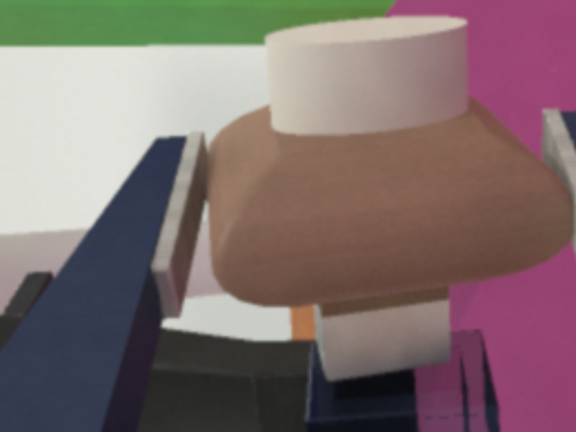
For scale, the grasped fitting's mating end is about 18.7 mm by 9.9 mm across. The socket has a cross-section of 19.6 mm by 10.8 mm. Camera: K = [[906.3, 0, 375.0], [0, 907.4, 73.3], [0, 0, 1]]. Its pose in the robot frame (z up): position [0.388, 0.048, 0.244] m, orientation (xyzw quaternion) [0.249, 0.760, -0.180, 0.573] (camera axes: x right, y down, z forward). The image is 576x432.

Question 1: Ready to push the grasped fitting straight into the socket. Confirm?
No. Tilt the grasped fitting's tail end 3 degrees nearer to the camera, pivoting on its tip. Turn it 10 degrees clockwise, as seen from its tail end. Shift the grasped fitting 2.4 mm to the right and 1.1 mm nearer to the camera. Then slide it straight in.
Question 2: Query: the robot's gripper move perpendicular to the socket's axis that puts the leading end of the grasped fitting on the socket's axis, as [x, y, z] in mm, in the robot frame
[-1.2, 1.1, -2.0]
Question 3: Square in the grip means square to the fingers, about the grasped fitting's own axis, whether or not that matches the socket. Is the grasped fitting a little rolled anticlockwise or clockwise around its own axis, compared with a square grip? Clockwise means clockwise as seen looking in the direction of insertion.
Anticlockwise
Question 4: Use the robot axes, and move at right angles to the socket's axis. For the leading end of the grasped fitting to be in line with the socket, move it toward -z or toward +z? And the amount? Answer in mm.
2.0 mm -z
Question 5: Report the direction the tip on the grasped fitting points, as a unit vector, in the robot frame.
[0.77, 0.63, -0.11]
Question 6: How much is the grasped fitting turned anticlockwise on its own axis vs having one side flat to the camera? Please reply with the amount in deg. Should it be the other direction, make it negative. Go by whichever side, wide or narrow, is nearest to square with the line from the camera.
10
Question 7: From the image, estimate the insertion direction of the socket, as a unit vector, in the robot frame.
[0.79, 0.60, -0.15]
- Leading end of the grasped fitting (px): [382, 354]
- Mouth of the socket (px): [399, 371]
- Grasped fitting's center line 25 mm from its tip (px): [375, 202]
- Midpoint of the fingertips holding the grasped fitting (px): [375, 142]
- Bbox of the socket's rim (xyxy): [333, 344, 467, 399]
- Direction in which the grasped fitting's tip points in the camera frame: [0.04, 0.96, 0.28]
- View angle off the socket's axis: 53 degrees
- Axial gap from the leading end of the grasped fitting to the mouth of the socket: 2.5 mm
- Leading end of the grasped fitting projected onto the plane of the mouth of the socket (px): [383, 368]
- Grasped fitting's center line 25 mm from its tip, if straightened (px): [370, 206]
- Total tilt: 3 degrees
